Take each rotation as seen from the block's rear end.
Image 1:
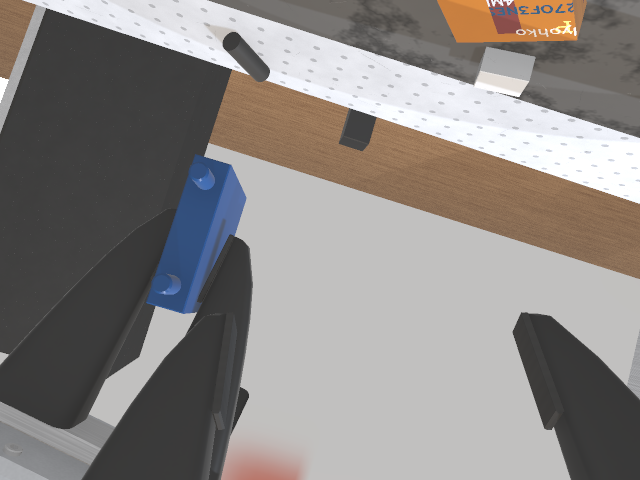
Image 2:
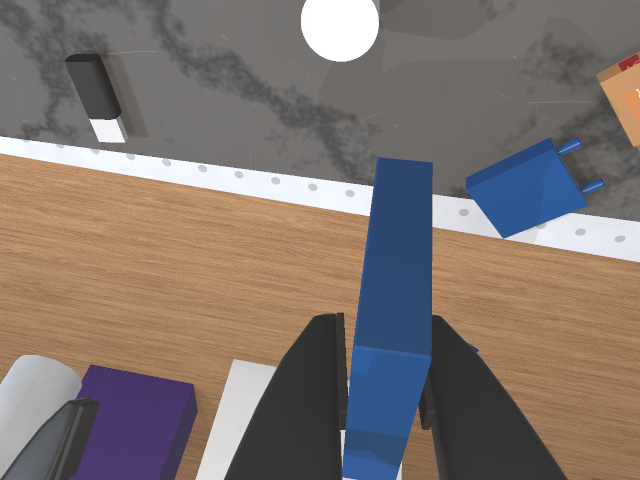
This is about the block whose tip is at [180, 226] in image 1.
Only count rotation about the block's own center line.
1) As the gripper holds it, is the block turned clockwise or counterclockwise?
Clockwise
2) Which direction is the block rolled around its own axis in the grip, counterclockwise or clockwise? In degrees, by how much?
9° clockwise
